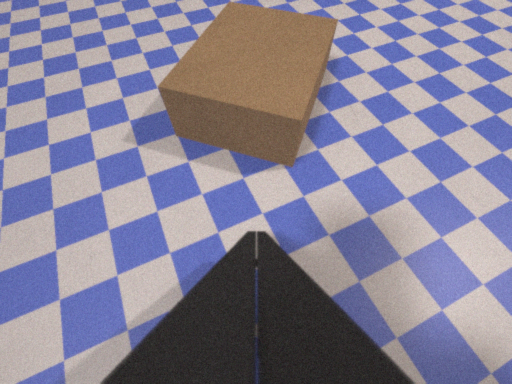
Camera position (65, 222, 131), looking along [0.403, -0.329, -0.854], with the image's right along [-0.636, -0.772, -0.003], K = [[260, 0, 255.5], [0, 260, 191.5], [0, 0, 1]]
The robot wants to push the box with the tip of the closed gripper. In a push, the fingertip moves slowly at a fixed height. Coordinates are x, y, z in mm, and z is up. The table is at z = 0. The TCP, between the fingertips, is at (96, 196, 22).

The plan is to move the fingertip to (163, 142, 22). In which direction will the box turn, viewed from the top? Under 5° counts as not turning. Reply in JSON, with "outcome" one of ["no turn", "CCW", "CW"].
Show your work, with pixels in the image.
The push goes from (256, 243) to (255, 109).
In the image, it goes mostly up.
The center of mass is at (258, 77).
The push's line passes through the center of mass.
Pushing up, through the center of mass, slides it with almost no turn.
Answer: {"outcome": "no turn"}
